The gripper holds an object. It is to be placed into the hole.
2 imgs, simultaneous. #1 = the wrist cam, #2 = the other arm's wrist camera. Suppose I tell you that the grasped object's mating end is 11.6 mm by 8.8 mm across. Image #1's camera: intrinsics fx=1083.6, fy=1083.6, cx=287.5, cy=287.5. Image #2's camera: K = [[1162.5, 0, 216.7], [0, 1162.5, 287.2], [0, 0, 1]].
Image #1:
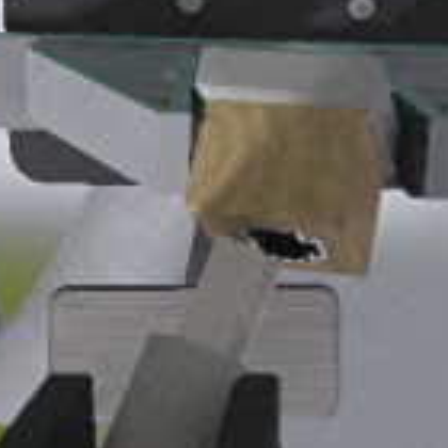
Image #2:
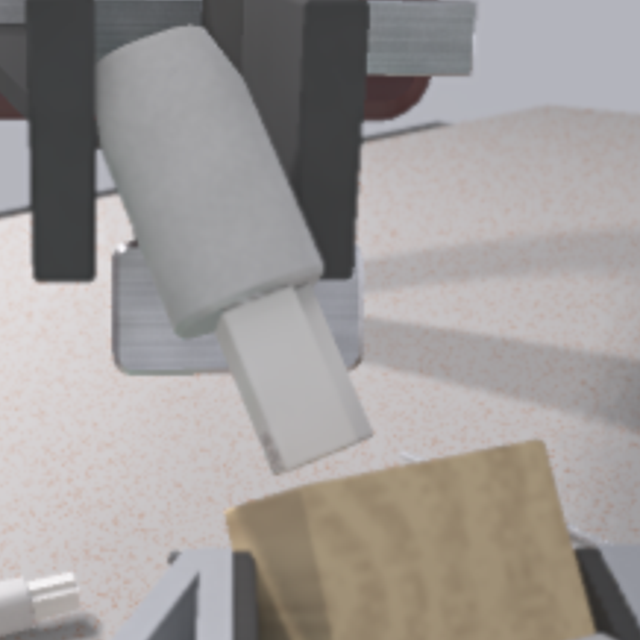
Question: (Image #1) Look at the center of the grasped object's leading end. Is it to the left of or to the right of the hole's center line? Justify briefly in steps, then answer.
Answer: Tip at x=243, y=253, hole at x=279, y=245
Gap along the axis ≈ 2.4 mm
Pushed straight in, it lands at x=246, y=236
Its miss has a component of 34.2 px to the left
Scale that way ≈ 7.23 px/mm
Offset = 34.2 / 7.23 = 4.7 mm
Final answer: Left

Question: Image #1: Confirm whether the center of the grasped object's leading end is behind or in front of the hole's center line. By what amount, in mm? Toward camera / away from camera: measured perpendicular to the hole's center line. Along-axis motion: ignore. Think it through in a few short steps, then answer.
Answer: Image #1: tip at x=243, y=253, hole at x=279, y=245
Image #2: tip at x=314, y=460, hole at x=372, y=475
Let g be the gap along the axis, d the offset away from image #1's camera, and s the offset to the right in image #1
s ≈ -4.7 mm
In image #1 it looks 2.0 mm out along the axis: 0.95 g + 0.3 d = 2.0
In image #2 it looks 2.4 mm out along the axis: 1.0 g + 0.03 d = 2.4
Solving: g = 2.4 mm, d = -1.0 mm
Final answer: In front, 1.0 mm

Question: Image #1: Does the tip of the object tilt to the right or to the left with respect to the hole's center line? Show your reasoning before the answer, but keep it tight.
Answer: Tip at x=243, y=253
20 mm back along its center line: x=188, y=388
If it were straight, that would be at x=214, y=394
The difference has a component of 27.6 px to the left
At about 7.53 px/mm, that's 27.6 / 7.53 = 3.7 mm
Its tail end leans asin(3.7 / 20) = 11° that way, so its tip points to the right
Final answer: Right

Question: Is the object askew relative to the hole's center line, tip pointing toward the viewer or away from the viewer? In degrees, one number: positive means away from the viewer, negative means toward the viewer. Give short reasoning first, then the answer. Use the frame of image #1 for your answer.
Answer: If it were straight, the object would be seen about 73° from end-on
It's seen about 77° from end-on
Its tail end leans 77 - 73 = 4° away from the viewer, so its tip points toward the viewer
Final answer: -4

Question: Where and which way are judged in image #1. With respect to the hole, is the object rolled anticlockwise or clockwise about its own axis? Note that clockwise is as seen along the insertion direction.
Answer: Clockwise
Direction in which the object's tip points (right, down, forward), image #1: [0.36, -0.91, 0.22]
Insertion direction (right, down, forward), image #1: [0.18, -0.95, 0.26]
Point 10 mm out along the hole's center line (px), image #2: x=347, y=366
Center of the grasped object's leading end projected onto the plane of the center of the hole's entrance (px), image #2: x=319, y=486

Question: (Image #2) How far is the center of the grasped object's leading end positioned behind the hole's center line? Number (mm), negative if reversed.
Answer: 0.3
